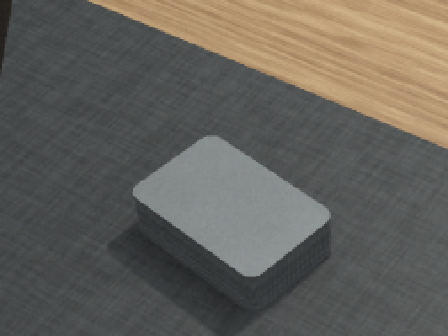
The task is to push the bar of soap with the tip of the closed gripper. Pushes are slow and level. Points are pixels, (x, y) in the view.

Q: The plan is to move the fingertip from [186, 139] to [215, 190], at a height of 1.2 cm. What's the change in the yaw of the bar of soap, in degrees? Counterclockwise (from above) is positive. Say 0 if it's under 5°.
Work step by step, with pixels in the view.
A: In the view, it goes mostly down.
The center of mass is at [232, 221].
The push's line passes through the center of mass.
Pushing down, through the center of mass, slides it with almost no turn.
Answer: 0
